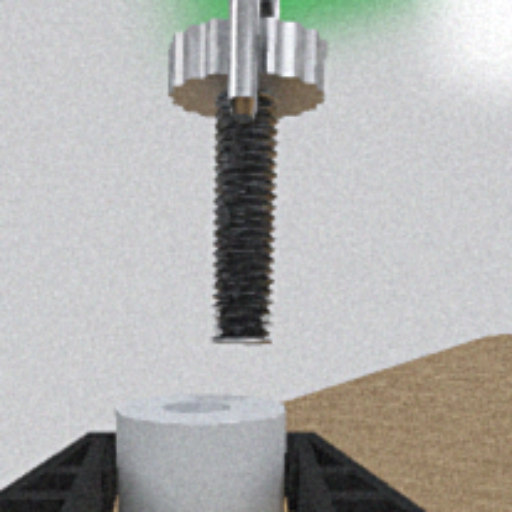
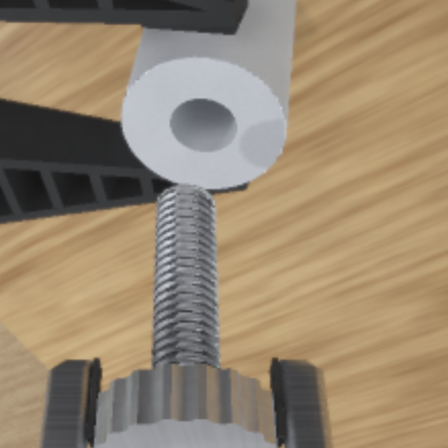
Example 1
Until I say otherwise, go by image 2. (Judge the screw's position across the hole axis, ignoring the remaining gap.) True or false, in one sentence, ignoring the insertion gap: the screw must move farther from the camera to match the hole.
False, it must not move farther from the camera.
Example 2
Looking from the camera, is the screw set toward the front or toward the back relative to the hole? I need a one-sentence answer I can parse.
It is set toward the back.
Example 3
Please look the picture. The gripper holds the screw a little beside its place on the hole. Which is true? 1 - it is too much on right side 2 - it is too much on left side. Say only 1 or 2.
2
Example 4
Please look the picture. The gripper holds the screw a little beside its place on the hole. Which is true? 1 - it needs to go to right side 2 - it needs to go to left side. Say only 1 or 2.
1
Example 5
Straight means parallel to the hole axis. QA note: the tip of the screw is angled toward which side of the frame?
Left
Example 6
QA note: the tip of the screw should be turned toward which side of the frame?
Right
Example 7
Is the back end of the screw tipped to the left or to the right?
right
